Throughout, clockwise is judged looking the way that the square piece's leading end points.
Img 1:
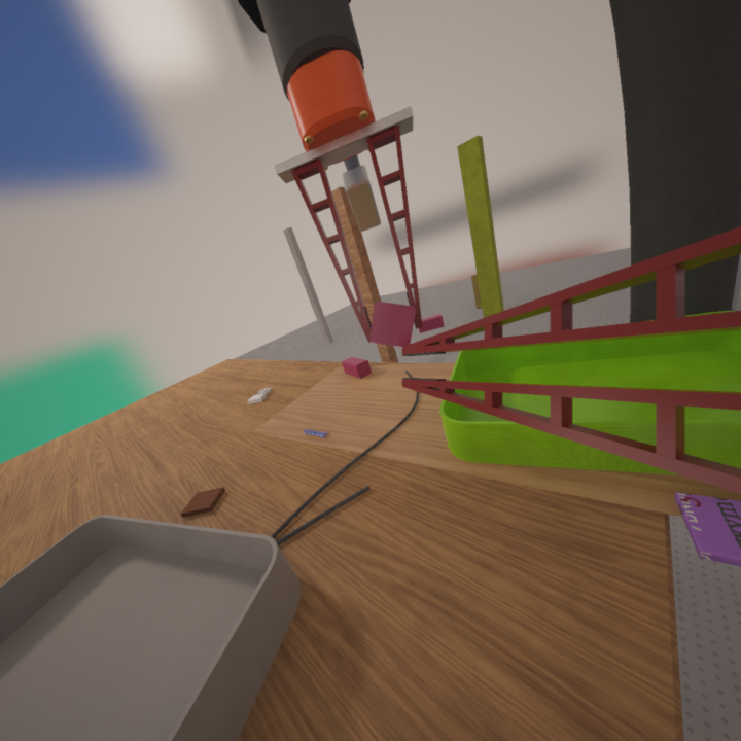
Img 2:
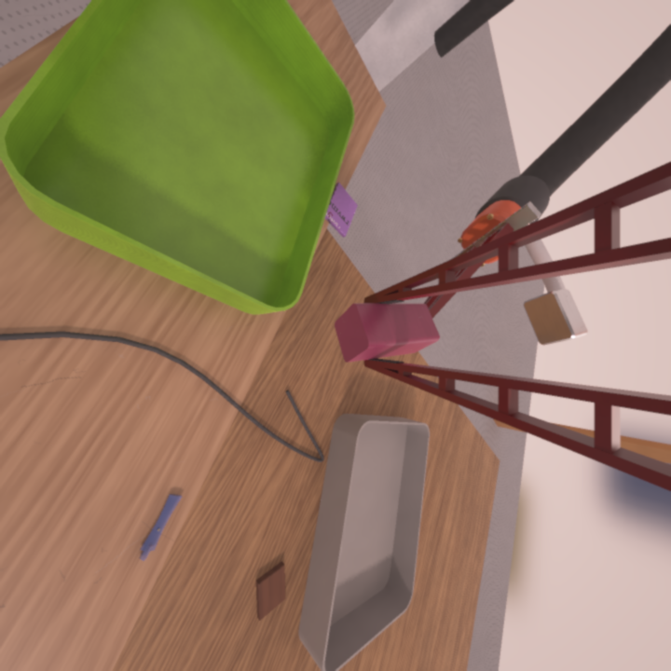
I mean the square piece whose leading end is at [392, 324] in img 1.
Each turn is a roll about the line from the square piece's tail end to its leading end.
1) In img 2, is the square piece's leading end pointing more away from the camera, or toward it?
away
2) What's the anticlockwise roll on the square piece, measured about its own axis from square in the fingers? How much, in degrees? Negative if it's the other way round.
24
